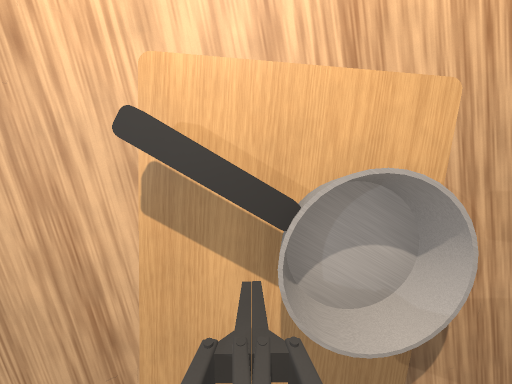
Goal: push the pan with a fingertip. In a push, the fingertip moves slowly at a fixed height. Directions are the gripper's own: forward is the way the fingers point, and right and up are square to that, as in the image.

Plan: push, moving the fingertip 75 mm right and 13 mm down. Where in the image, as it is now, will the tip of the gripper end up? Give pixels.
(350, 305)

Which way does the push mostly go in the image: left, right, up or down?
right

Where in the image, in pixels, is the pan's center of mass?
(348, 246)

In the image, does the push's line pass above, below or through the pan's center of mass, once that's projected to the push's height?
Below it

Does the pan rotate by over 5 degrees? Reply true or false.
true

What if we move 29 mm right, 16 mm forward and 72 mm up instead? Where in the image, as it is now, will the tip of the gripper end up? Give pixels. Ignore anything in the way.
(288, 191)

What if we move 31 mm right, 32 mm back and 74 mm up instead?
(309, 200)
